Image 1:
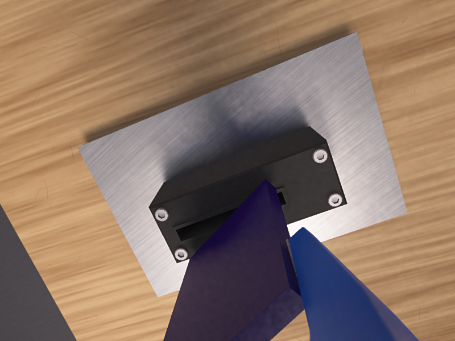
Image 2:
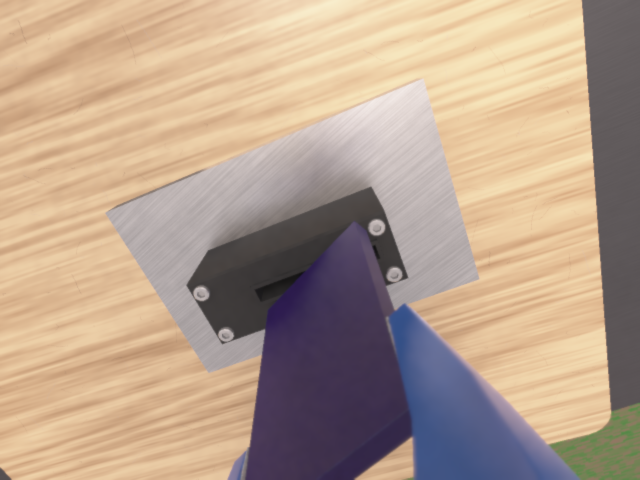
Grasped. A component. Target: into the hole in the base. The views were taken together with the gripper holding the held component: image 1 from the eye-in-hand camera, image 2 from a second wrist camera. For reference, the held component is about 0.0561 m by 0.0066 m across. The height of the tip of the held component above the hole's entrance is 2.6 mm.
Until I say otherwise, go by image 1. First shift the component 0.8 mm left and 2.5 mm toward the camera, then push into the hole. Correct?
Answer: Not yet. Tilt the component's back end 3.4° away from the camera, pivoting on its tip. Roll it 26.8° clockwise, as seen from its back end. Then make that move, and slide it straight in.
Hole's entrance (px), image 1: (230, 217)
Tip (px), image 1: (231, 224)
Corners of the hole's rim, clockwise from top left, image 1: (175, 229), (281, 191), (286, 203), (181, 241)
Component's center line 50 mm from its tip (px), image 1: (225, 278)
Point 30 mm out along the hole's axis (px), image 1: (228, 247)
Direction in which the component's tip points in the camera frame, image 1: [0.05, -0.23, 0.97]
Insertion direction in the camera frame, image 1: [0.02, -0.29, 0.96]
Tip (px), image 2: (314, 271)
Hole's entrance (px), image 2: (316, 274)
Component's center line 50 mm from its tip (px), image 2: (319, 352)
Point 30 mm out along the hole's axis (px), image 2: (317, 312)
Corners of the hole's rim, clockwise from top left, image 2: (254, 289), (375, 244), (380, 258), (260, 302)
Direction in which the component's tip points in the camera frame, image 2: [-0.04, -0.43, 0.90]
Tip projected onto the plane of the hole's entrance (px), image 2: (314, 269)
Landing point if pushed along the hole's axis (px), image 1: (231, 221)
